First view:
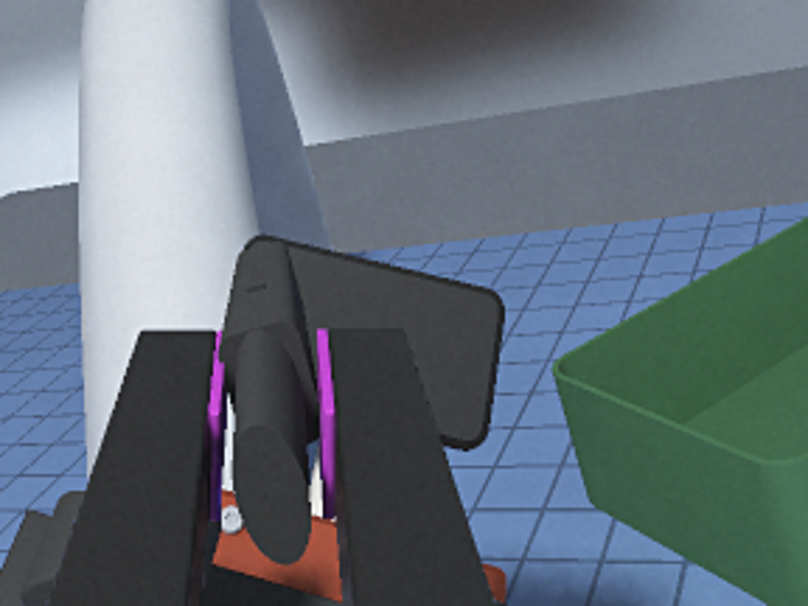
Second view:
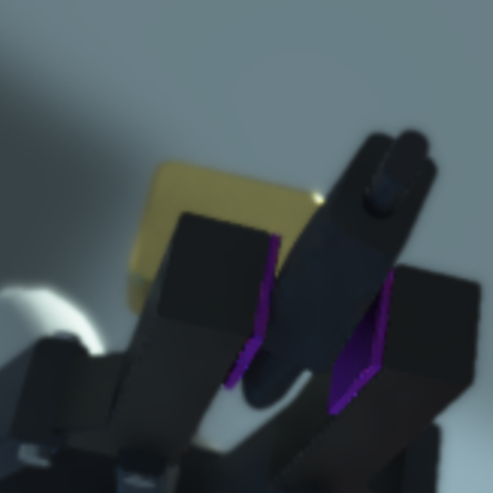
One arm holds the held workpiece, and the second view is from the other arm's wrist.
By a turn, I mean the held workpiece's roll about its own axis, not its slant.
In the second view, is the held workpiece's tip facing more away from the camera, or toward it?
toward
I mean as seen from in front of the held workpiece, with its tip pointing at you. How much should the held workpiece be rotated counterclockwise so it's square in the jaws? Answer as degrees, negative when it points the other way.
16
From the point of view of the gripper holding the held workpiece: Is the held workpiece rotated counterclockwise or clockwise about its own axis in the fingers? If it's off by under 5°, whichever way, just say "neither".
counterclockwise
